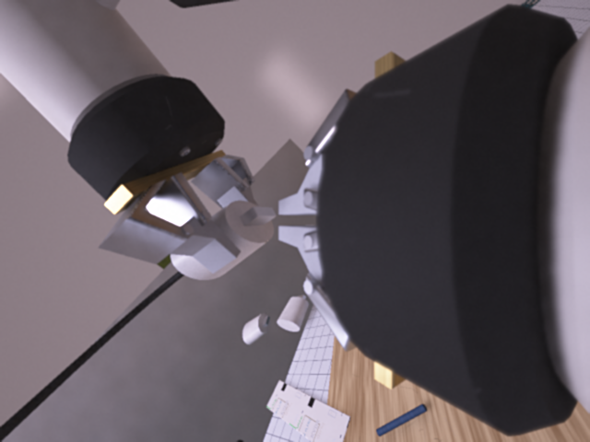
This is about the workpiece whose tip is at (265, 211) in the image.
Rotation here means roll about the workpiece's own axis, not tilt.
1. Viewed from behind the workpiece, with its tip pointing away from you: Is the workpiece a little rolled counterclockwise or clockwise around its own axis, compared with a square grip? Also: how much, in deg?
counterclockwise, 28°
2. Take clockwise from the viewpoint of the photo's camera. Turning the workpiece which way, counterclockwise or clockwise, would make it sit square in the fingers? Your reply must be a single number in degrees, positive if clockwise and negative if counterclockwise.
-28
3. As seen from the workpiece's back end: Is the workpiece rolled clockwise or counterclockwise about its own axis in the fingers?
counterclockwise
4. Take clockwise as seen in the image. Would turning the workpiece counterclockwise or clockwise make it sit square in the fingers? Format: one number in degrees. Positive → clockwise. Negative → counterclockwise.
-28
